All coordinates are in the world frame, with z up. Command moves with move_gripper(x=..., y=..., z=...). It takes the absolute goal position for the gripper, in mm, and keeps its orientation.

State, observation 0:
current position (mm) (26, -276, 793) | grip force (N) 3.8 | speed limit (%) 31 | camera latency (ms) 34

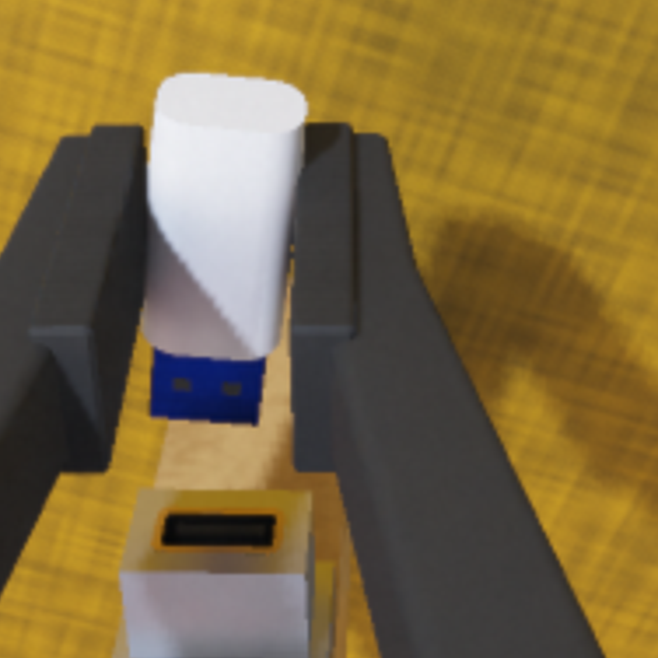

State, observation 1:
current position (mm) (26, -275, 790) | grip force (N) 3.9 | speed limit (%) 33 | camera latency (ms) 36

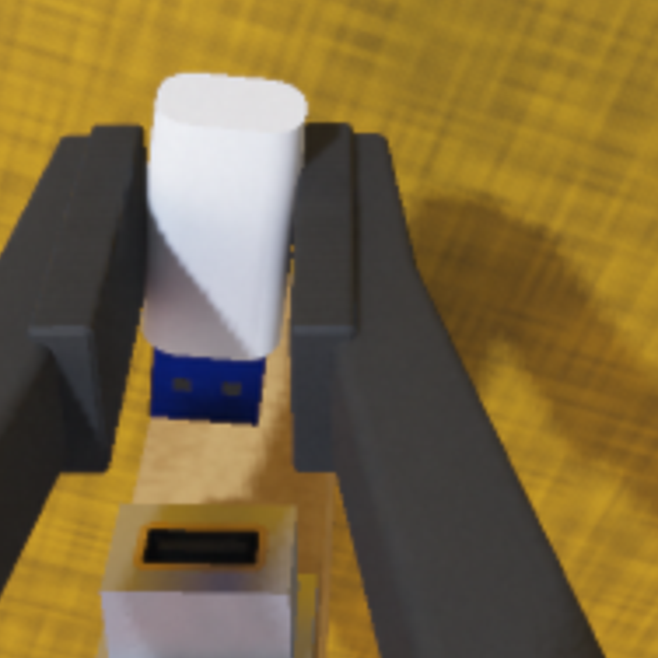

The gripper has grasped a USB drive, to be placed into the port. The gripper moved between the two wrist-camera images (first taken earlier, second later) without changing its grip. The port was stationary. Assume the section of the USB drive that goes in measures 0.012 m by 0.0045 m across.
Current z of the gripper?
790
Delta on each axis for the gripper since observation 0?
(0, 1, -3)
